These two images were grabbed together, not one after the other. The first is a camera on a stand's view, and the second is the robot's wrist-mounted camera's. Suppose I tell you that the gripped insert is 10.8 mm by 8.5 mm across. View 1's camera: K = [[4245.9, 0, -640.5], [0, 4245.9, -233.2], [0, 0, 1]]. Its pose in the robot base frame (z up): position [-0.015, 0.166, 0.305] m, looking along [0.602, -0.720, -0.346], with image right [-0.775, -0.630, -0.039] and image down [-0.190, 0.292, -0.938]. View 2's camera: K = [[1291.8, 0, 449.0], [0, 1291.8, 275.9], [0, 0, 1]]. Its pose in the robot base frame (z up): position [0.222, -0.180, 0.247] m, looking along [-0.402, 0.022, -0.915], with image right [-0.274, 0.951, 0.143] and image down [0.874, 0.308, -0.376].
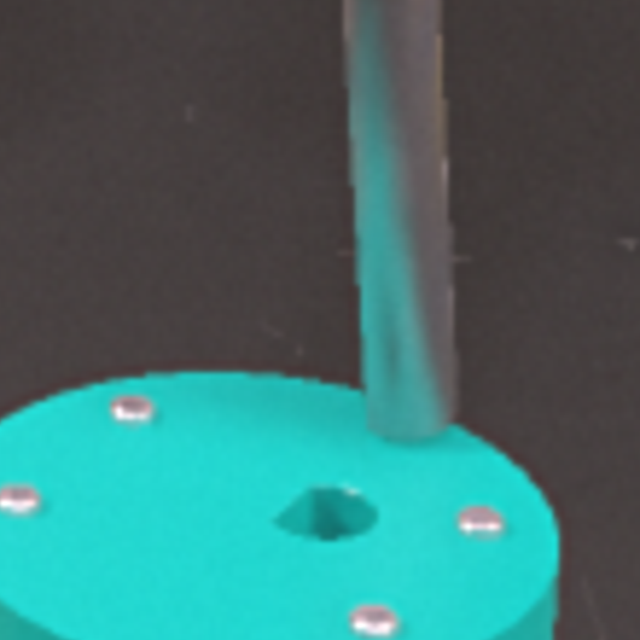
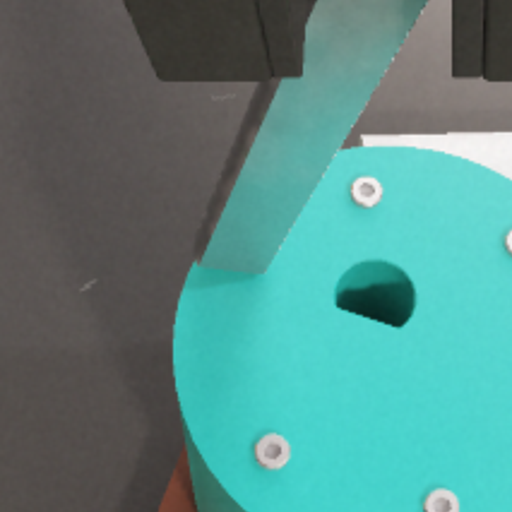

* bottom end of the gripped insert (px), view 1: (405, 409)
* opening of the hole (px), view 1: (320, 510)
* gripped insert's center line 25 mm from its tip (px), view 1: (394, 215)
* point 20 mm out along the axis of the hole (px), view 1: (328, 335)
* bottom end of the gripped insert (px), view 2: (232, 250)
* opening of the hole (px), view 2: (375, 296)
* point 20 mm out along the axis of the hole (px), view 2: (389, 238)
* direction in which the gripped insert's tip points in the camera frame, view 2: [-0.31, 0.31, 0.90]
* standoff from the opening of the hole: 2.2 mm
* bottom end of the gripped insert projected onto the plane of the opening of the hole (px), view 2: (232, 256)
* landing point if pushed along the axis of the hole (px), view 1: (404, 427)
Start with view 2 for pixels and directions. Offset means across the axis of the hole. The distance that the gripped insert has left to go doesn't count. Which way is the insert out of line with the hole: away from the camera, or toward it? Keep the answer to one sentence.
It is out of line away from the camera.
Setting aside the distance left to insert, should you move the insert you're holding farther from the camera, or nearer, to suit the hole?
Nearer
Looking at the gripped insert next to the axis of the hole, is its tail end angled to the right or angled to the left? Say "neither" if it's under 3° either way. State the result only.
right
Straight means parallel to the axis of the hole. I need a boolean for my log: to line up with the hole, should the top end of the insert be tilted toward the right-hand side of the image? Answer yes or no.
no
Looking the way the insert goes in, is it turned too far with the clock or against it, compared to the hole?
Against it
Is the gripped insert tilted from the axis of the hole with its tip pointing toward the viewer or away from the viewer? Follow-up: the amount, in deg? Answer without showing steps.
3° away
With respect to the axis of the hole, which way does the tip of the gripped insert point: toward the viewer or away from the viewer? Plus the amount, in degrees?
3° away
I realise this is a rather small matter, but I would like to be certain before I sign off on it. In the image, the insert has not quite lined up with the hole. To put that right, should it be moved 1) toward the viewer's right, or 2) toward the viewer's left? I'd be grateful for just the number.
1
